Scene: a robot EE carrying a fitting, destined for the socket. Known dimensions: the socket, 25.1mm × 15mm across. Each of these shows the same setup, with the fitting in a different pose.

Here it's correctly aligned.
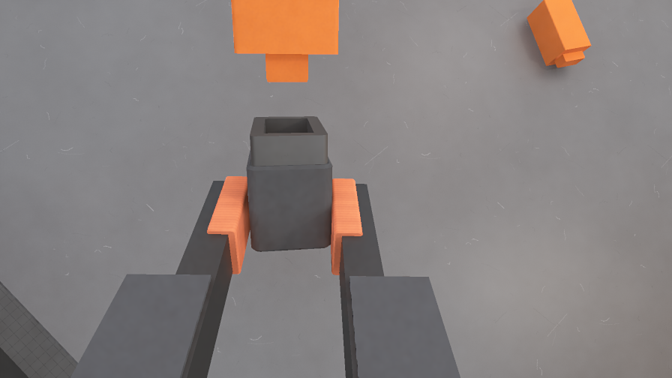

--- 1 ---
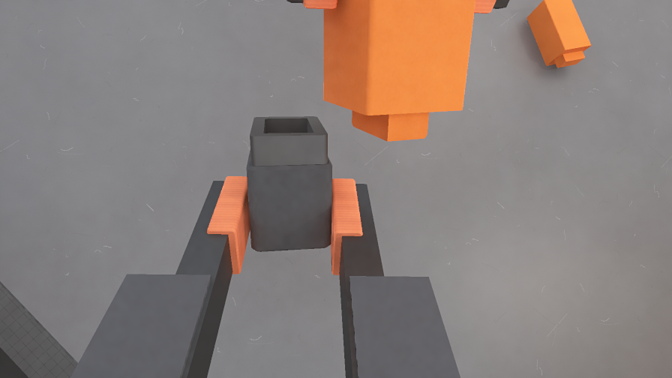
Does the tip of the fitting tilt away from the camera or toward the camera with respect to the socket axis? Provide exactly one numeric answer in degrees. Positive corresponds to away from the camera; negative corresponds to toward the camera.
0

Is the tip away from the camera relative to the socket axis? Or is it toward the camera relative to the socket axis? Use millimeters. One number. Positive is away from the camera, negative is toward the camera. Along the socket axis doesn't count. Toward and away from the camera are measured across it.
-16.7
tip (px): (386, 132)
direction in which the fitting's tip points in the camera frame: [-0.01, 0.94, 0.33]

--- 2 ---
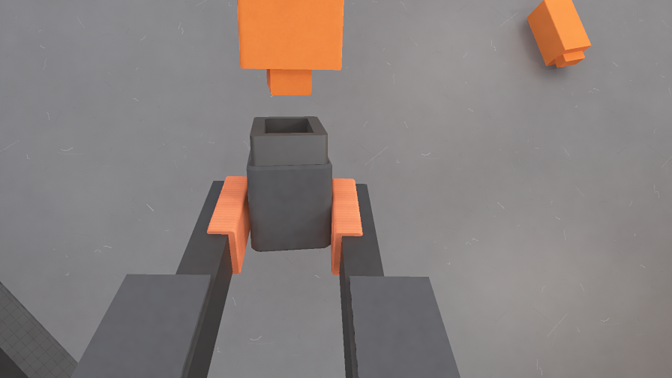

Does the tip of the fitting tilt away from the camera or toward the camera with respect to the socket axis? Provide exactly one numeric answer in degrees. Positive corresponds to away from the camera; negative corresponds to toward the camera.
2

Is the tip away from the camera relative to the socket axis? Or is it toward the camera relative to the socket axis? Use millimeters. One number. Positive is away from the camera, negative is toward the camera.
1.0
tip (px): (287, 90)
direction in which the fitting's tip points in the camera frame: [-0.03, 0.93, 0.36]

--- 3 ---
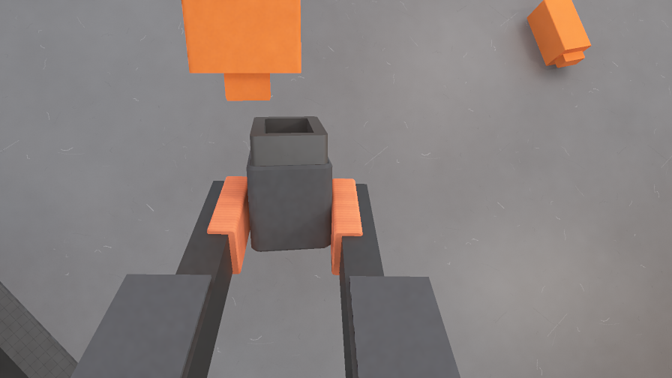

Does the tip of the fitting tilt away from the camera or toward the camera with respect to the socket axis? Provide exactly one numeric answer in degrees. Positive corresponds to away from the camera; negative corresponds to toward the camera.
3

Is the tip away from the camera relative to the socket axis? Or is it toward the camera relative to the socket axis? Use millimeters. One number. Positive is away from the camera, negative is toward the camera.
-6.6
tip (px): (249, 94)
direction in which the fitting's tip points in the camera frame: [-0.02, 0.92, 0.38]

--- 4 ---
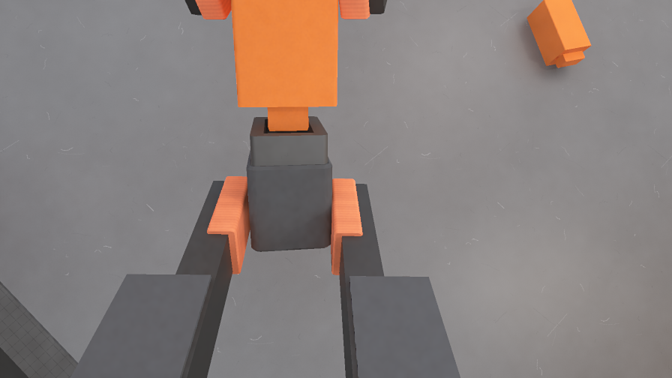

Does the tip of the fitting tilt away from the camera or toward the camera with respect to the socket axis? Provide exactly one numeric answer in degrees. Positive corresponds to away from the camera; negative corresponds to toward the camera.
0

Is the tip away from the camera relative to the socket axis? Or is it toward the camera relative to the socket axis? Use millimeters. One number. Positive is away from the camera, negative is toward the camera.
0.4
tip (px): (287, 124)
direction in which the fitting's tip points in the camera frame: [-0.01, 0.94, 0.33]
